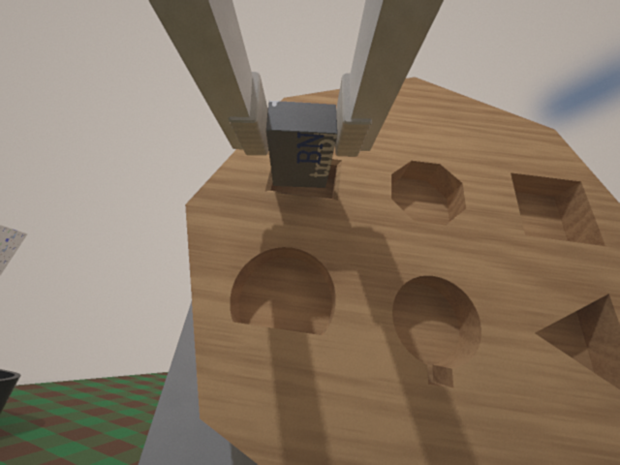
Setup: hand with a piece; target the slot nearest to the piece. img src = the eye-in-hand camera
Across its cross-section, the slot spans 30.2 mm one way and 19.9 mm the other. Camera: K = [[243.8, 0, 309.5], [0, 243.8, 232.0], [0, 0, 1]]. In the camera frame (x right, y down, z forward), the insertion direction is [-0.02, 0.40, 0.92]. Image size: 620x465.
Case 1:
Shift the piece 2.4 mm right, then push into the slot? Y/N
No. Swing the piece's rear end 2° left, pivoting on its leading end. Roll it 8° clockwise, as seen from its rear end. Then make that move, and slide it straight in.
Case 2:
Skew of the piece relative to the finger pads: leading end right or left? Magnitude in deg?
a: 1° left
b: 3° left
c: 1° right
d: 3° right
b
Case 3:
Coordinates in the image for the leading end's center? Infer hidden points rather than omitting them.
(299, 174)
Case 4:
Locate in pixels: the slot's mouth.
(304, 175)
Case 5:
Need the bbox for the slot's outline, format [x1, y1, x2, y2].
[269, 155, 337, 196]
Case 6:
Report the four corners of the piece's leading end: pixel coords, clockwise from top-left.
(275, 161), (324, 163), (325, 188), (273, 186)
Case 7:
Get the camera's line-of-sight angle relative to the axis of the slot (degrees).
37
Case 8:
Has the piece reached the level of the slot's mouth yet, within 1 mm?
Yes
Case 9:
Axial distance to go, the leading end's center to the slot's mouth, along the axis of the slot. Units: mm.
0.8 mm
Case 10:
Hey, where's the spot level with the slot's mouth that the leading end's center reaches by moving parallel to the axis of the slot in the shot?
(299, 175)
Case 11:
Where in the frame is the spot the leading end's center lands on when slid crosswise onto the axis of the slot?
(304, 174)
